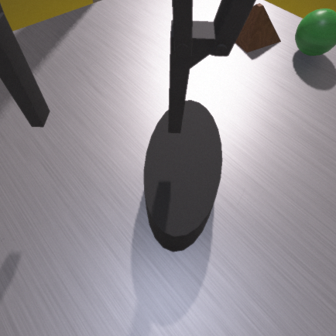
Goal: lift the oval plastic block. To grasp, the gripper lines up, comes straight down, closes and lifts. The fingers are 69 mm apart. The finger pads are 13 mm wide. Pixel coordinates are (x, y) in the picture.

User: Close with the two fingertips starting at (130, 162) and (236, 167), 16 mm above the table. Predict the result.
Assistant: It's held firmly, and lifts cleanly.
